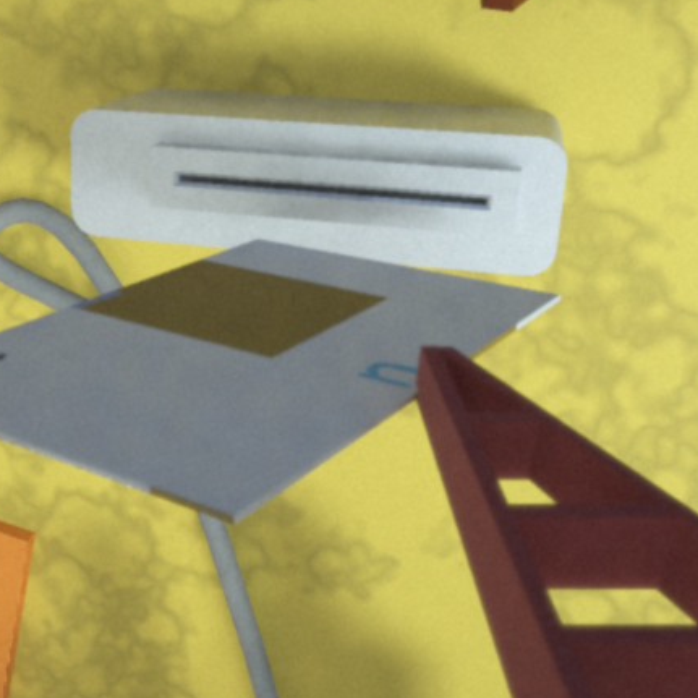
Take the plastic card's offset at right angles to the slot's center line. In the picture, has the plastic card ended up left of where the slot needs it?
No

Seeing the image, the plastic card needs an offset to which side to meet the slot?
The left

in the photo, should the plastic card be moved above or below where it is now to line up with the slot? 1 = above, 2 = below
1

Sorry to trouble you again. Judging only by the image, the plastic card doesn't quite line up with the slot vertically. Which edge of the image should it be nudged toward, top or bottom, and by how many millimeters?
Top, 9.3 mm

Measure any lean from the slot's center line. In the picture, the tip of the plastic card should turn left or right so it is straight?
left
